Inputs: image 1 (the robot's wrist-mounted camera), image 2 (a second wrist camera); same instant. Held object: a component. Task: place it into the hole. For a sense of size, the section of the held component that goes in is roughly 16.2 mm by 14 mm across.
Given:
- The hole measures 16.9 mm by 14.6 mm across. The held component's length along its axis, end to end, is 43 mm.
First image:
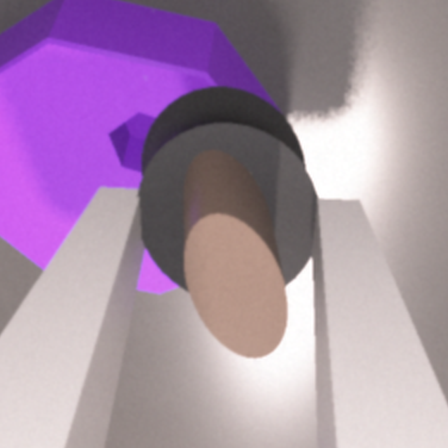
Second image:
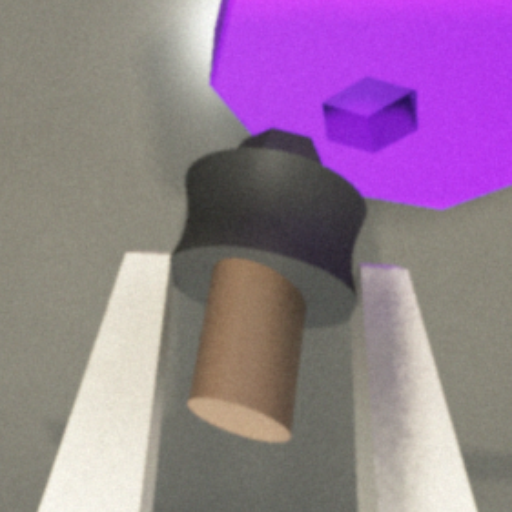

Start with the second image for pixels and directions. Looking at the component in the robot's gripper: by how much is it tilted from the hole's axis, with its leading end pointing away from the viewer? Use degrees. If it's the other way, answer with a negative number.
-15
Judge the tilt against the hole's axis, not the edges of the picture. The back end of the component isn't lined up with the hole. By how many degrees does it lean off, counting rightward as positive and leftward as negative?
-10°
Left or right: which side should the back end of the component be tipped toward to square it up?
Right
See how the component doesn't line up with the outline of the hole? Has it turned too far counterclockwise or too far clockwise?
counterclockwise
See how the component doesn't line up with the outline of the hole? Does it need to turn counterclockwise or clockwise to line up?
clockwise
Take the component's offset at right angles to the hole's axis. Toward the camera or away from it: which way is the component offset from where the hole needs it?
Away
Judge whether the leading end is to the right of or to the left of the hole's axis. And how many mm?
left, 14.3 mm
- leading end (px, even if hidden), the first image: (222, 152)
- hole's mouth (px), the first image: (151, 147)
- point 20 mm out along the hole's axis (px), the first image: (133, 224)
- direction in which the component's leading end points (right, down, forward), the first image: [-0.07, -0.55, 0.83]
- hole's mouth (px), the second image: (370, 116)
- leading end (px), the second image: (282, 148)
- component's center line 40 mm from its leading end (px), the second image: (244, 399)
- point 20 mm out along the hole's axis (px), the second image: (385, 209)
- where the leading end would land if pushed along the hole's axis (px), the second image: (282, 130)
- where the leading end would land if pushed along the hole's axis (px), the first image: (224, 137)
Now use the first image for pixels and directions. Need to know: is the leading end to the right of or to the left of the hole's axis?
right
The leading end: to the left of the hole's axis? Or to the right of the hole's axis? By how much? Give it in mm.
right, 13.1 mm
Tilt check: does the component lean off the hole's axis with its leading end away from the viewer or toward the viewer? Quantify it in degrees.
away, 18°
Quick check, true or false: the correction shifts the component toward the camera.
False
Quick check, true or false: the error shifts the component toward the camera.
True
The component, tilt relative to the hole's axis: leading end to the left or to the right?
left
